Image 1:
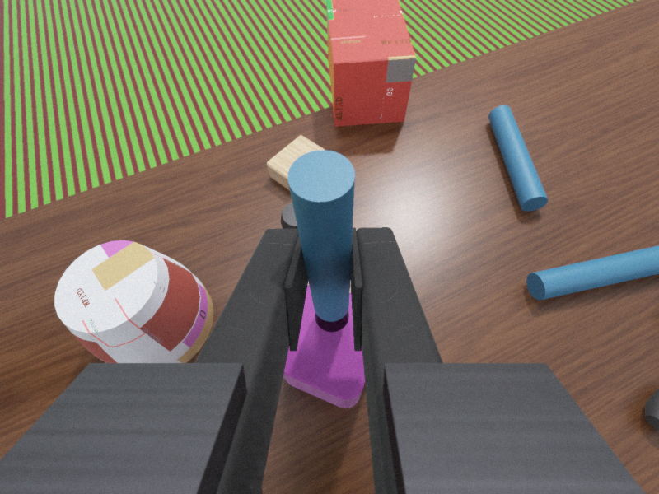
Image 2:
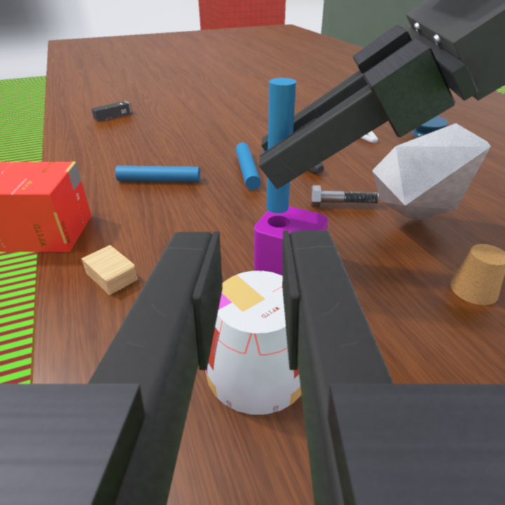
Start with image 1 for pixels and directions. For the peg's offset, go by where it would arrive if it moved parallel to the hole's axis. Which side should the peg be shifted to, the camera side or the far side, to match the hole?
The camera side, 1.0 mm.
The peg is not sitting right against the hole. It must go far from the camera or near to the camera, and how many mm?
Near to the camera, by 1.0 mm.
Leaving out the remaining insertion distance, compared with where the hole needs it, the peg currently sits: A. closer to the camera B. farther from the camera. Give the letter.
B
